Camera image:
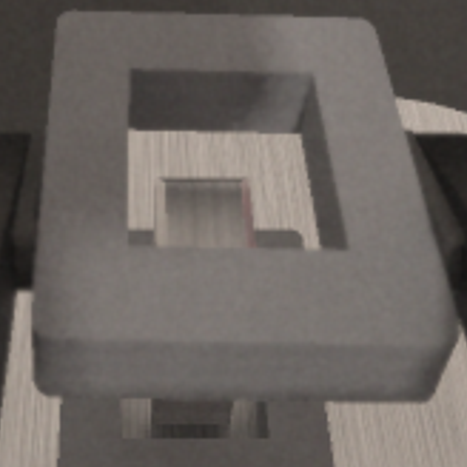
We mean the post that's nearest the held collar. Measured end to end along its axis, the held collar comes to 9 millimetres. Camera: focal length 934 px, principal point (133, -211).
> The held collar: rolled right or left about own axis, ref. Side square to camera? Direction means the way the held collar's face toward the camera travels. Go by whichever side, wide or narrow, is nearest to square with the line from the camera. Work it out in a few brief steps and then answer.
Across its leading end, its midline runs from (46, 209) to (391, 216)
Square to the camera, that would run from (53, 176) to (396, 252)
So it's rolled about 12° right
=> Right
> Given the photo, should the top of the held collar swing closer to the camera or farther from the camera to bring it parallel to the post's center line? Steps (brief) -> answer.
If it were straight, the held collar would be seen about 26° from end-on
It's seen about 33° from end-on
Its top leans 33 - 26 = 7° farther from the camera, so its leading end points closer to the camera
=> Closer
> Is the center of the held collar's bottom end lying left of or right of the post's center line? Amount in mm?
1.3 mm right
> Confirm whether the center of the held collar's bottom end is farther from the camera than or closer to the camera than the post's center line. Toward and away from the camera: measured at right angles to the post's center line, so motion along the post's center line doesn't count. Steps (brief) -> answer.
Leading end at (220, 213), post at (205, 219)
Gap along the axis ≈ 7.5 mm
Pushed straight on, it lands at (215, 251)
Its miss has a component of 29.8 px closer to the camera
Scale that way ≈ 10.36 px/mm
Offset = 29.8 / 10.36 = 2.9 mm
=> Closer
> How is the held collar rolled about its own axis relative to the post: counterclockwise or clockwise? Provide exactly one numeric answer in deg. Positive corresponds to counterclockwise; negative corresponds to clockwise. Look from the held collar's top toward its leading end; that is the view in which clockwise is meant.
0
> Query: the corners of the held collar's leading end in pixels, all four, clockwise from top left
(58, 70), (356, 78), (439, 405), (31, 399)
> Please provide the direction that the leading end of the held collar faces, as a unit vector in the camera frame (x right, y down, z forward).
[-0.04, 0.84, 0.55]
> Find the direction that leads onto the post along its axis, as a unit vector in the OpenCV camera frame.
[0.00, 0.77, 0.64]
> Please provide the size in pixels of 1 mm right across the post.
10.4
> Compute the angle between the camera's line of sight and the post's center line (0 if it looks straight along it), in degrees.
26
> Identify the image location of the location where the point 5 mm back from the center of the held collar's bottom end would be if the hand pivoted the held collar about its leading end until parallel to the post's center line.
(223, 185)
